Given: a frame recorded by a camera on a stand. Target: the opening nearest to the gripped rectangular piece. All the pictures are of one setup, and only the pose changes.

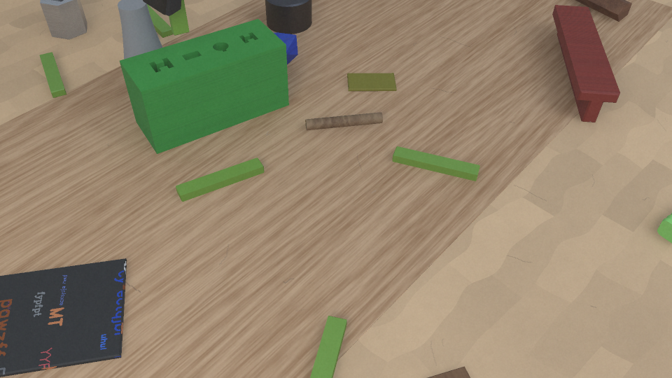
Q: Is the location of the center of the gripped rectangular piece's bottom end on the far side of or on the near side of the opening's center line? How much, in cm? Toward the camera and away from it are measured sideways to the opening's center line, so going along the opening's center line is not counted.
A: near side, 0.1 cm
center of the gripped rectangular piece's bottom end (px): [180, 32]
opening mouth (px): [191, 55]
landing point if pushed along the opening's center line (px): [185, 57]
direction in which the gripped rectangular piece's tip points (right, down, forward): [-0.01, 0.71, 0.71]

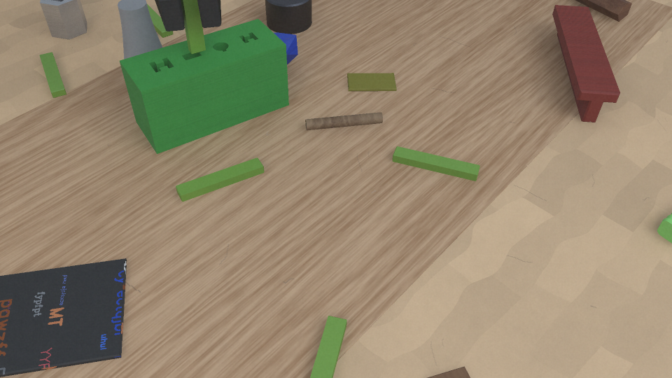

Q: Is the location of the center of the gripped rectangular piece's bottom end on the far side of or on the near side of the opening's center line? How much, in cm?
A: far side, 0.1 cm
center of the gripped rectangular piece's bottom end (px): [197, 50]
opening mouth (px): [191, 55]
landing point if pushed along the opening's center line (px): [197, 53]
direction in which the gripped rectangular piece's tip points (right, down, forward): [-0.03, 0.69, 0.73]

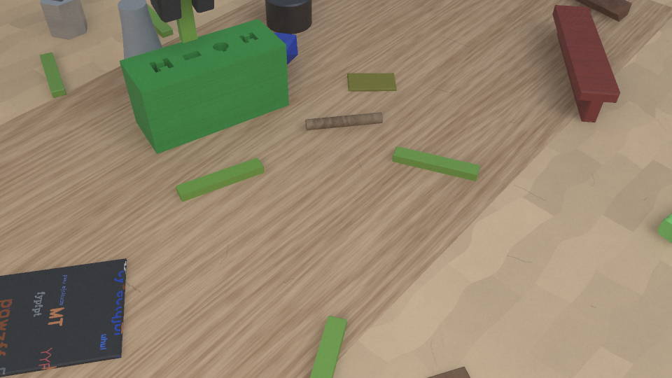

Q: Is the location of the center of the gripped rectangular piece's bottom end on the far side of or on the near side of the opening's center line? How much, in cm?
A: 0.0 cm
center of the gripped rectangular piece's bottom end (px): [189, 40]
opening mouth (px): [191, 55]
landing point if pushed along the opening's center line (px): [191, 55]
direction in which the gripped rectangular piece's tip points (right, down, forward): [-0.01, 0.71, 0.71]

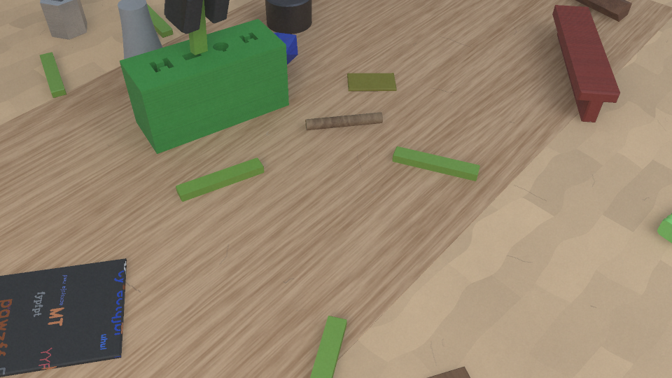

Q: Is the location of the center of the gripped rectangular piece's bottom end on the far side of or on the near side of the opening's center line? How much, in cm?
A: far side, 0.2 cm
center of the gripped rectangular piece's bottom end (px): [199, 52]
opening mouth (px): [191, 55]
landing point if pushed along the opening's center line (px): [199, 52]
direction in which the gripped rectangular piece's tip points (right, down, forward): [-0.06, 0.76, 0.65]

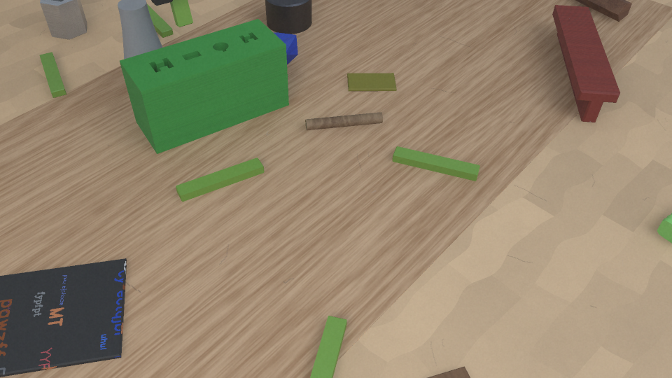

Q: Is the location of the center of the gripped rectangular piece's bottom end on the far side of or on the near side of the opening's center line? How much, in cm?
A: far side, 0.3 cm
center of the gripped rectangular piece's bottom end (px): [184, 24]
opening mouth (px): [191, 55]
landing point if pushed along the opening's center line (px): [189, 53]
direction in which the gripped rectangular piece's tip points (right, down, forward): [0.12, 0.81, 0.57]

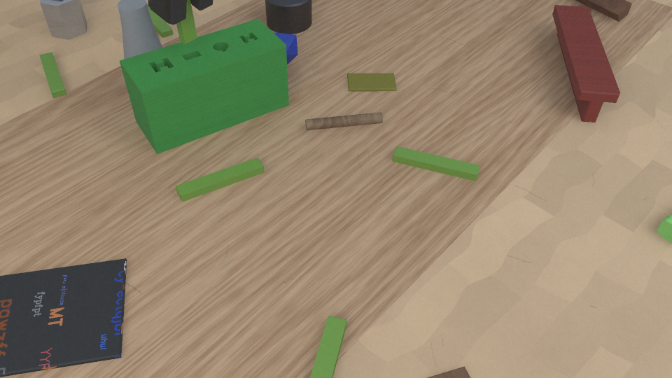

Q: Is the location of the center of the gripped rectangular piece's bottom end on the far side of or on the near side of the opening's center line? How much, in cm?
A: 0.0 cm
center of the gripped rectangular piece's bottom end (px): [189, 40]
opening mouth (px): [191, 55]
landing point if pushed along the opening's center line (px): [191, 55]
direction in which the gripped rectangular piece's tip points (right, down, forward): [0.02, 0.71, 0.71]

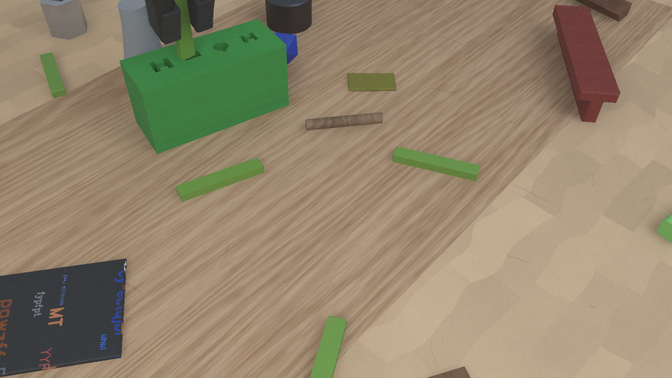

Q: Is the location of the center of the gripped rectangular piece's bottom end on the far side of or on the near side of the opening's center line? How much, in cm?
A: near side, 0.1 cm
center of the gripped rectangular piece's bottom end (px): [186, 56]
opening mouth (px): [191, 55]
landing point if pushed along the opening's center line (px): [186, 57]
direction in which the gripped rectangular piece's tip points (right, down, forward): [-0.04, 0.65, 0.76]

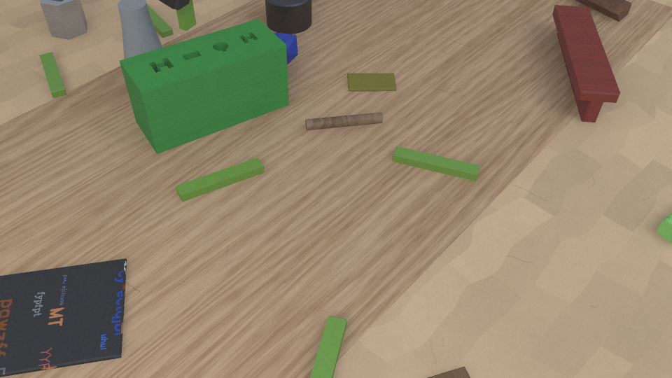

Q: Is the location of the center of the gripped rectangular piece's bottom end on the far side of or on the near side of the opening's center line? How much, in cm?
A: far side, 0.2 cm
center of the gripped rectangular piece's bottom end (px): [188, 27]
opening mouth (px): [191, 55]
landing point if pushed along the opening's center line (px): [192, 53]
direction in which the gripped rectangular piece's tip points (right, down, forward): [-0.01, 0.71, 0.71]
